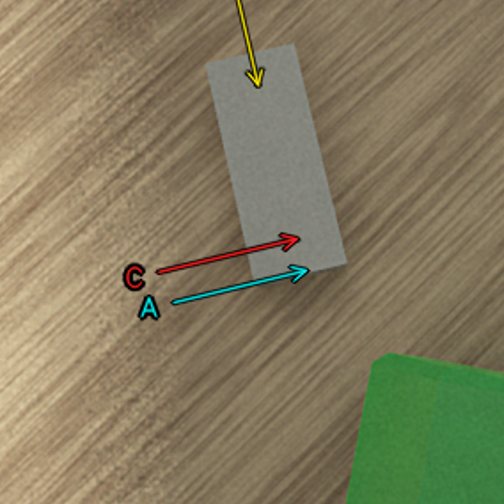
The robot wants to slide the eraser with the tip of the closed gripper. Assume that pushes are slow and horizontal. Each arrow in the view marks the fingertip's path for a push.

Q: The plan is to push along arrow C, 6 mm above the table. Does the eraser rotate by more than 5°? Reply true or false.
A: true
